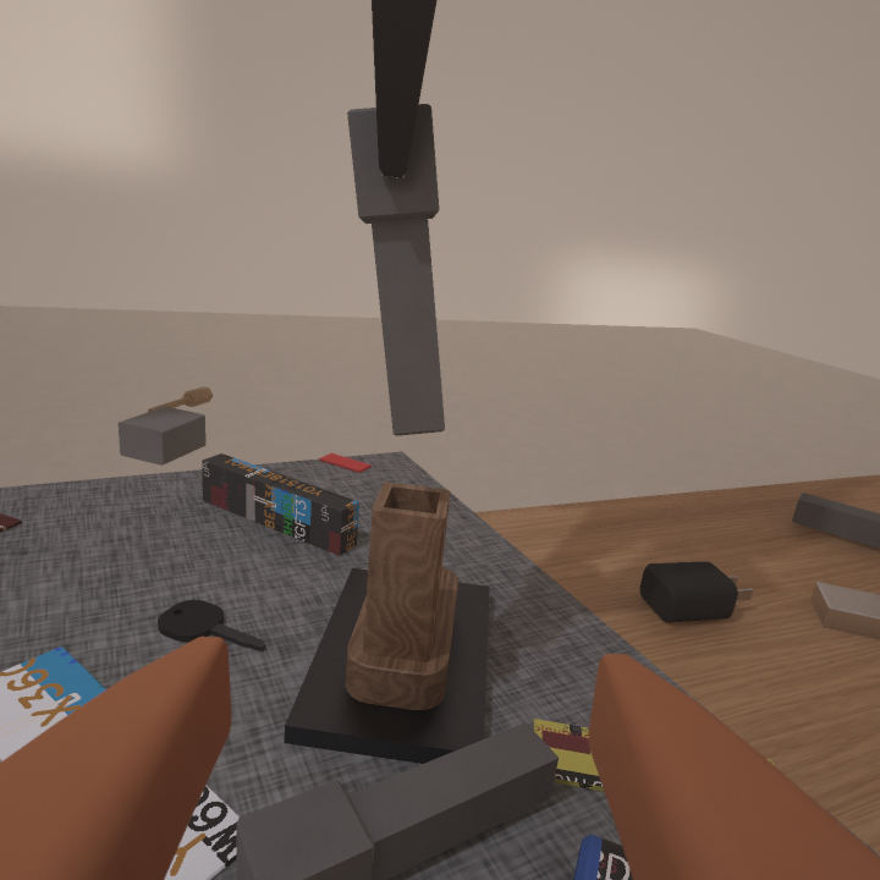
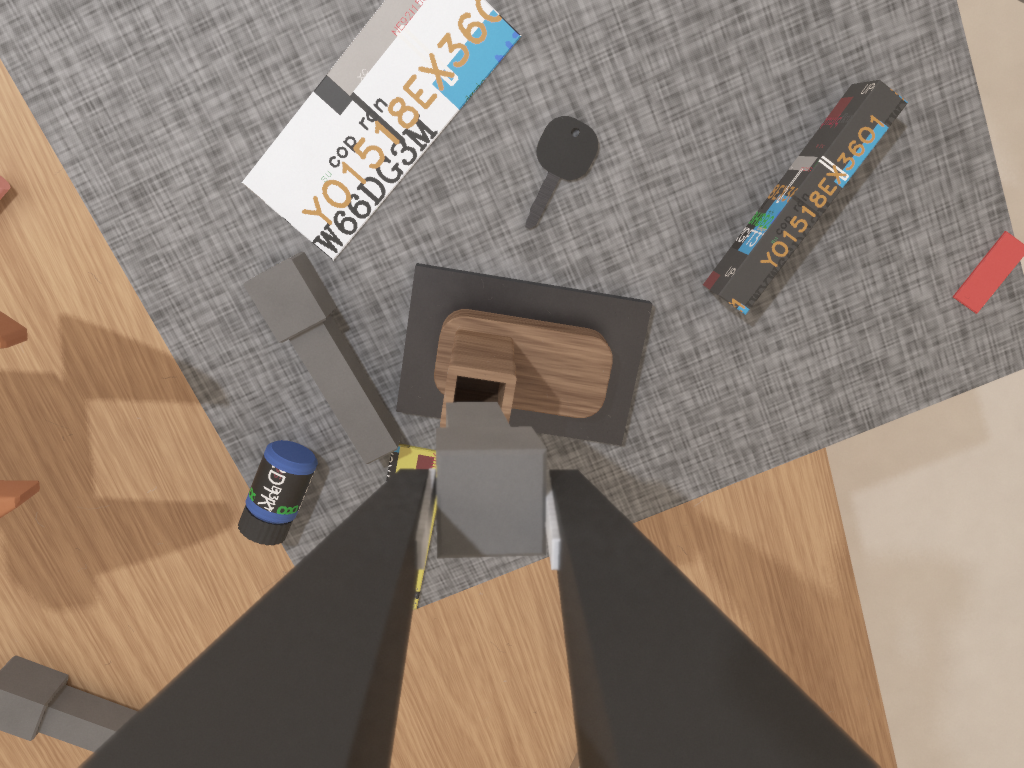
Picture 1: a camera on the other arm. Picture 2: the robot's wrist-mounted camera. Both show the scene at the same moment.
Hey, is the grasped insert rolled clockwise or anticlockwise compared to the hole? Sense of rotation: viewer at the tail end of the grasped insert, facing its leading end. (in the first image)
anticlockwise
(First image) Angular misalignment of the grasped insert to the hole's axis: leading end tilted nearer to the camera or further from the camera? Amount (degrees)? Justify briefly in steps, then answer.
If it were straight, the grasped insert would be seen about 72° from end-on
It's seen about 75° from end-on
Its tail end leans 75 - 72 = 3° further from the camera, so its leading end points nearer to the camera
=> nearer, 3°
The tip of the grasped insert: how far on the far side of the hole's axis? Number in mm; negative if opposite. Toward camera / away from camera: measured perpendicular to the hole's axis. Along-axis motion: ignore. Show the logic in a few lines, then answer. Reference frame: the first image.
The first image: leading end at [418, 428], hole at [413, 499]
The second image: leading end at [471, 426], hole at [477, 402]
Let g be the gap along the axis, d the offset away from the first image's camera, and s the offset to the right in the first image
s ≈ -0.3 mm
In the first image it looks 25.5 mm out along the axis: 0.91 g + 0.42 d = 25.5
In the second image it looks -1.6 mm across the axis (right is positive): 1.0 d = -1.6
Solving: g = 28.8 mm, d = -1.6 mm
=> -1.6
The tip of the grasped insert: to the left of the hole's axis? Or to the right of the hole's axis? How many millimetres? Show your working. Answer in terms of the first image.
Leading end at [418, 428], hole at [413, 499]
Gap along the axis ≈ 28.8 mm
Pushed straight in, it lands at [411, 501]
Its miss has a component of 0.9 px to the left
Scale that way ≈ 2.69 px/mm
Offset = 0.9 / 2.69 = 0.3 mm
=> left, 0.3 mm
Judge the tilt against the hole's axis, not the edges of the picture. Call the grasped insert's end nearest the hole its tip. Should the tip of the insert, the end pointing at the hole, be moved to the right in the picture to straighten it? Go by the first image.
No
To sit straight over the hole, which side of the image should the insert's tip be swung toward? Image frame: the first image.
Left
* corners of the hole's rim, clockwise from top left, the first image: [392, 486], [440, 492], [435, 513], [383, 507]
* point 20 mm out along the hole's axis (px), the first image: [417, 449]
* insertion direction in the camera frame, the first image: [-0.10, 0.94, 0.33]
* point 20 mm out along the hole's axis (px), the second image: [476, 419]
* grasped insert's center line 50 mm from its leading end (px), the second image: [479, 456]
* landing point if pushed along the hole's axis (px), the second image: [473, 401]
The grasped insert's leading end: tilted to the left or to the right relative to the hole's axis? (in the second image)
left
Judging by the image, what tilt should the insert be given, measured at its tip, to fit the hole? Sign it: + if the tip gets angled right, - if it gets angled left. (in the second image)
4°
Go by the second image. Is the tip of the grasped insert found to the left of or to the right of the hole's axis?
left
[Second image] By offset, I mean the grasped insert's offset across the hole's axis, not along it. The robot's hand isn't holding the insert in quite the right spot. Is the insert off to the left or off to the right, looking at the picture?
It's off to the left.
